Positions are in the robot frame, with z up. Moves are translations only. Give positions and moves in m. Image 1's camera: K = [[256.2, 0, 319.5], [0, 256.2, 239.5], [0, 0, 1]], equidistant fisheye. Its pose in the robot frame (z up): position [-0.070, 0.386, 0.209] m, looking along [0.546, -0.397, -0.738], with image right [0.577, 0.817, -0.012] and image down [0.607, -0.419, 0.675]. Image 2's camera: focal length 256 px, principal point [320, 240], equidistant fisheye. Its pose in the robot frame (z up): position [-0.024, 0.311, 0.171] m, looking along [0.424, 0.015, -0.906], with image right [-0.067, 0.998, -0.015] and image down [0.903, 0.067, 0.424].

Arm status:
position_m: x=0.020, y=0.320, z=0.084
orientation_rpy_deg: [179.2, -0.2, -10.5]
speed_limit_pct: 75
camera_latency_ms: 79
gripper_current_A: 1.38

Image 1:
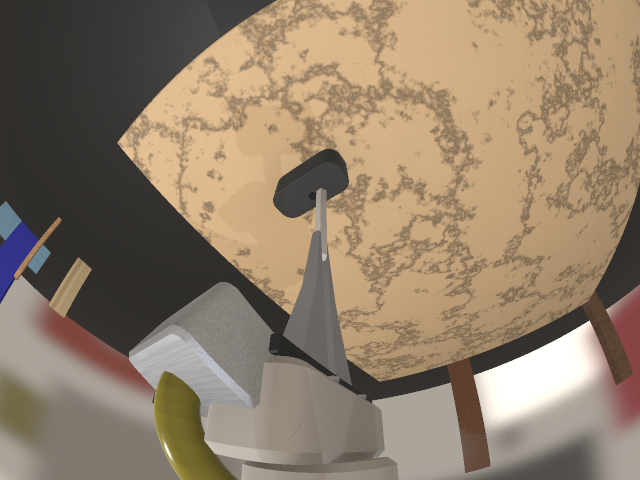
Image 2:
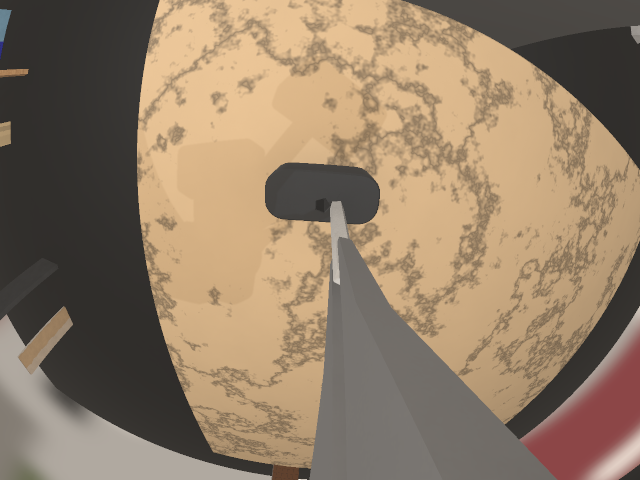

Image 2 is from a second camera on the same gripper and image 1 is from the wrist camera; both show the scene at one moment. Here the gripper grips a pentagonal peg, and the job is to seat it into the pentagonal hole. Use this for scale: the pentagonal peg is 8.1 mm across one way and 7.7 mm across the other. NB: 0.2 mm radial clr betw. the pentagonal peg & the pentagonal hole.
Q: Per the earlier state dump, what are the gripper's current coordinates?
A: x=0.020, y=0.320, z=0.084
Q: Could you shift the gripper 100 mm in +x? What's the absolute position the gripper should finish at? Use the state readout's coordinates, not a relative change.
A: x=0.120, y=0.320, z=0.084
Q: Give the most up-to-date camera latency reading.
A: 79 ms
